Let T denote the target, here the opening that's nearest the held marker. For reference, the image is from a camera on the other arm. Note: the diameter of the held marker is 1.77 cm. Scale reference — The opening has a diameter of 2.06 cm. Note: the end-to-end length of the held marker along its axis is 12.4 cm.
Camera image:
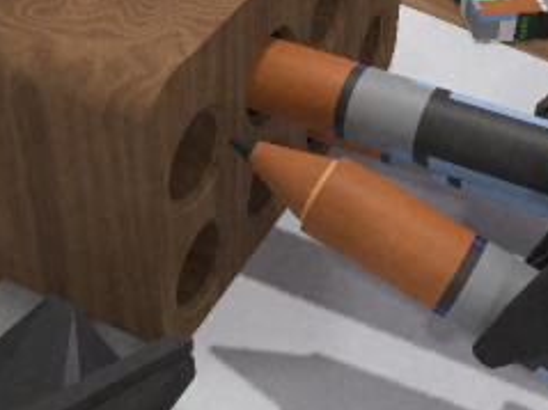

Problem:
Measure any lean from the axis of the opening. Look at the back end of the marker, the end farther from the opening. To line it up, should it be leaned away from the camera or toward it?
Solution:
Toward it
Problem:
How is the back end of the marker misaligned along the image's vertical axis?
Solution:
Tilted down
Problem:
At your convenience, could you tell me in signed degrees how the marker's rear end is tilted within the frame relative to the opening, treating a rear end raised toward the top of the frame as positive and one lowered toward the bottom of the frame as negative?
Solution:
-11.3°
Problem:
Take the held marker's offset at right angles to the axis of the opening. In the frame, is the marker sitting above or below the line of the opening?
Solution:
Above
